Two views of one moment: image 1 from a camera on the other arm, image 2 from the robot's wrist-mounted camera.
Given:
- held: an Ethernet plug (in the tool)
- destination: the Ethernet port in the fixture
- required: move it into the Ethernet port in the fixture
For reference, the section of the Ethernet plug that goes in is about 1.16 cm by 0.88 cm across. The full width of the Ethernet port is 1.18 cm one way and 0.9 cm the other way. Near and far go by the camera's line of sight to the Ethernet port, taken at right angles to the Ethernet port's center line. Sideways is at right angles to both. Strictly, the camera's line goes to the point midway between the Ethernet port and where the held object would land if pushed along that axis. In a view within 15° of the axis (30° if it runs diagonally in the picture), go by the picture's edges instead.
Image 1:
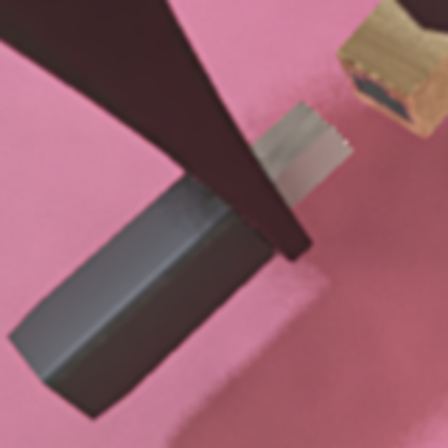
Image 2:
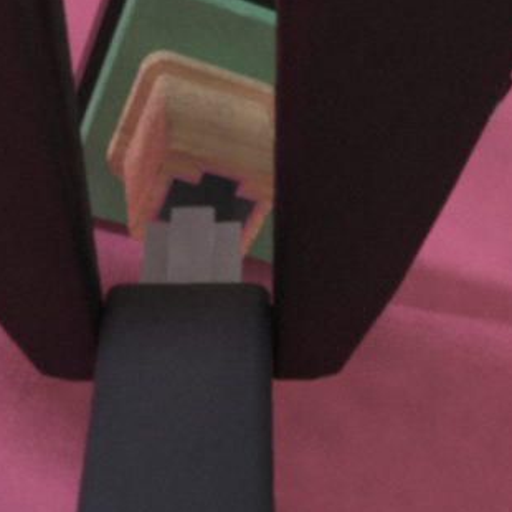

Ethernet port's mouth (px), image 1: (381, 97)
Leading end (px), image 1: (325, 126)
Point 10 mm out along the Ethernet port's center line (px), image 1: (343, 141)
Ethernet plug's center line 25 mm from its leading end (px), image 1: (211, 231)
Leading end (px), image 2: (194, 243)
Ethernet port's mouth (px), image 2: (206, 210)
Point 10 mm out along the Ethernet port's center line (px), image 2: (214, 260)
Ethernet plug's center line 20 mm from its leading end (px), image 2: (188, 354)
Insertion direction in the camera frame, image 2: [-0.12, -0.79, 0.60]
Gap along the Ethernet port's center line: 10 mm
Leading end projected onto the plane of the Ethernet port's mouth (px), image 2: (187, 193)
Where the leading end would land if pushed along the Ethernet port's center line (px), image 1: (363, 83)

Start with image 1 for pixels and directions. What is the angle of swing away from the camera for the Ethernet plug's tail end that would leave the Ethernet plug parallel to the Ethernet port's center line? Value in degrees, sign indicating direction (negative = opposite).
-4

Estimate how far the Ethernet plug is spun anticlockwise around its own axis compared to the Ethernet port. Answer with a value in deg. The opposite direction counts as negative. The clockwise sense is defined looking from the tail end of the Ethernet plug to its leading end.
24

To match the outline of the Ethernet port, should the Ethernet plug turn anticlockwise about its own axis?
No

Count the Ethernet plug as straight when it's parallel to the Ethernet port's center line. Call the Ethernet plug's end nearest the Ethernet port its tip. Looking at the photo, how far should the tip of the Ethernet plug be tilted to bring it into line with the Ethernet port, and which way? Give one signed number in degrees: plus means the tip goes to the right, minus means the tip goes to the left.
-7°

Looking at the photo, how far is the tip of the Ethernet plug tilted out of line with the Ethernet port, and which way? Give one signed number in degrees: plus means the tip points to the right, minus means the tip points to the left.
7°
